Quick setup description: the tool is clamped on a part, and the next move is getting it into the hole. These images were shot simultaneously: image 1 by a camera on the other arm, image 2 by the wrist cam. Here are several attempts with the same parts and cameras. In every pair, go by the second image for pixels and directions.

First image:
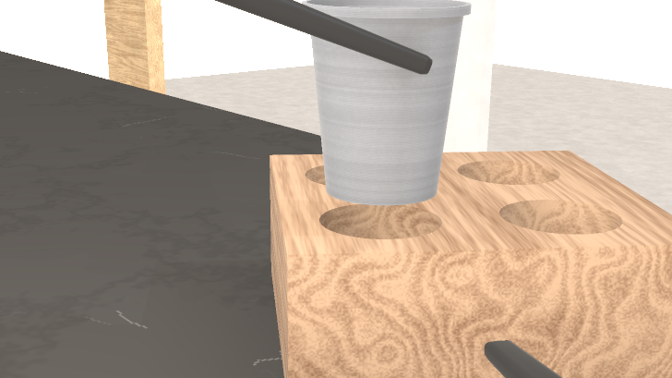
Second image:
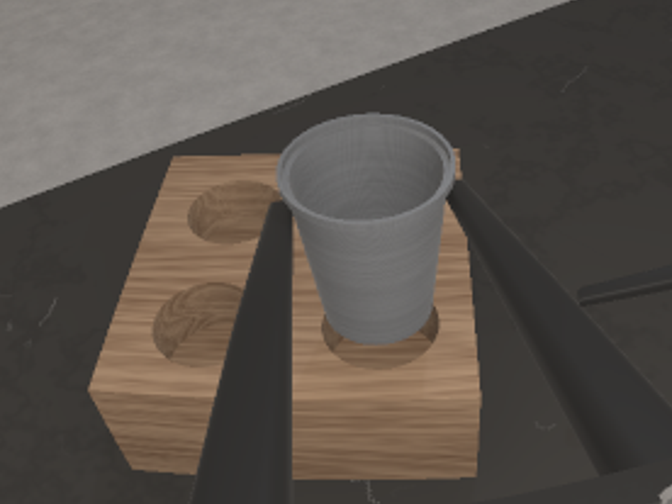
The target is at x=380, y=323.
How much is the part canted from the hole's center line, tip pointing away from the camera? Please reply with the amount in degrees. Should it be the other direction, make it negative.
0
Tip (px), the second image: x=378, y=303
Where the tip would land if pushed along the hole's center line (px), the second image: x=380, y=323
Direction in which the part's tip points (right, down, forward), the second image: [0.04, 0.85, 0.53]

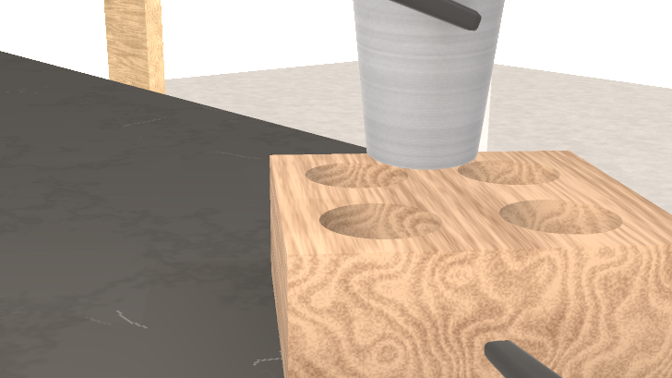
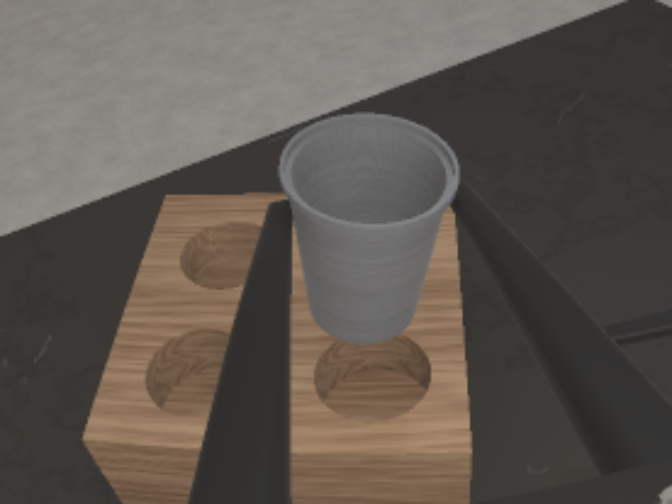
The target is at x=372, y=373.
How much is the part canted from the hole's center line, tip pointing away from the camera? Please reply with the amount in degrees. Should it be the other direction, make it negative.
2
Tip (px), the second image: x=362, y=301
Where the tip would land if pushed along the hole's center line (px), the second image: x=367, y=344
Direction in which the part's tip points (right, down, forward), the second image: [-0.07, 0.83, 0.55]

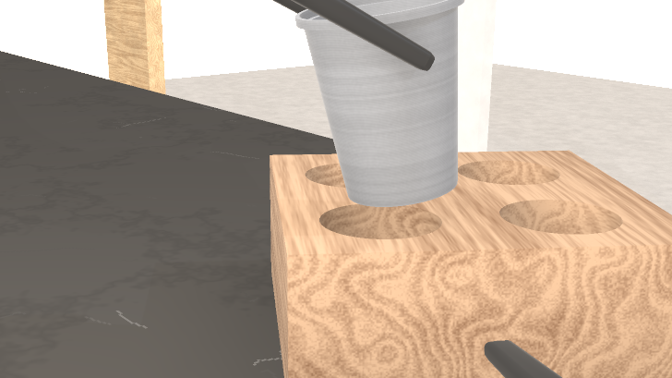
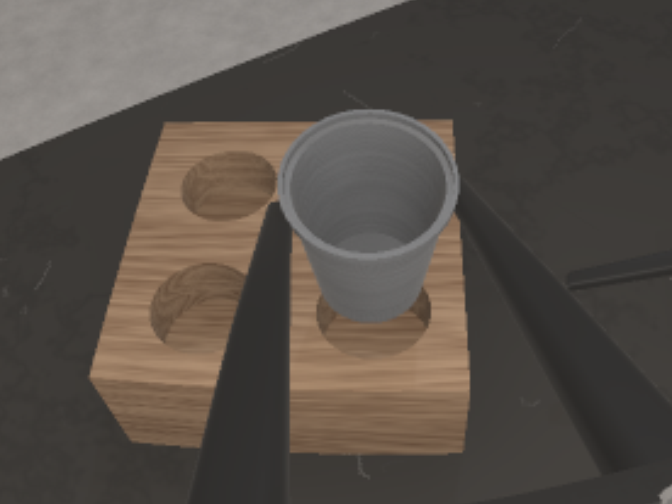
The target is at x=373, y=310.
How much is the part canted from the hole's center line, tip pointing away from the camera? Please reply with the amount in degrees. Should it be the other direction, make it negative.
9
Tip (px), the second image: x=370, y=275
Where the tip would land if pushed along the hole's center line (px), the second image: x=372, y=293
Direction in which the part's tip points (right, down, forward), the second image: [-0.02, 0.66, 0.75]

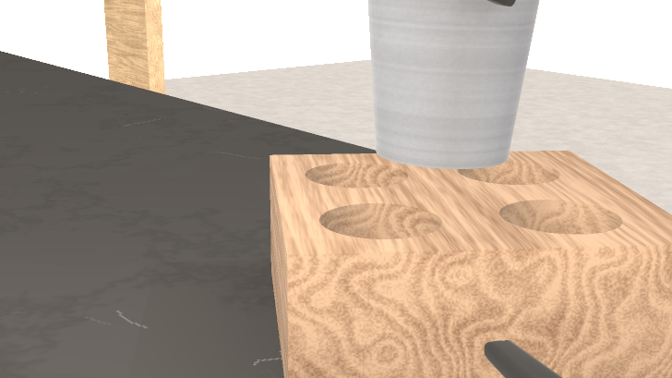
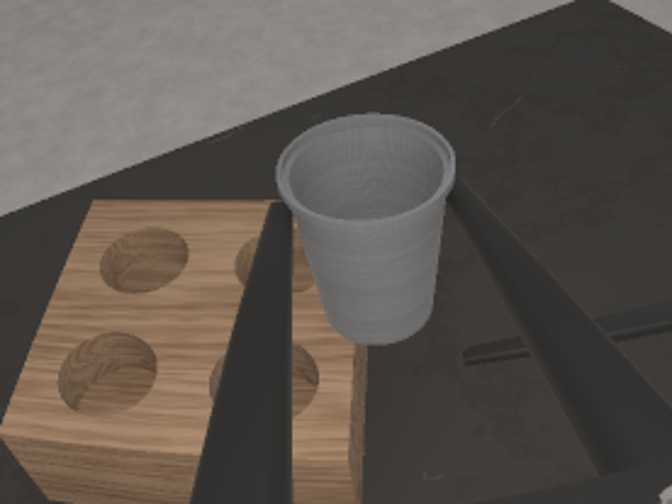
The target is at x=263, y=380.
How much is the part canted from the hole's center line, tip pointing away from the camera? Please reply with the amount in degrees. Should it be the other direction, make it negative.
-1
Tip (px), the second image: x=378, y=303
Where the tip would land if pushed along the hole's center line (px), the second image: x=383, y=360
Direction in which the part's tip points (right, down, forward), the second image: [0.04, 0.85, 0.53]
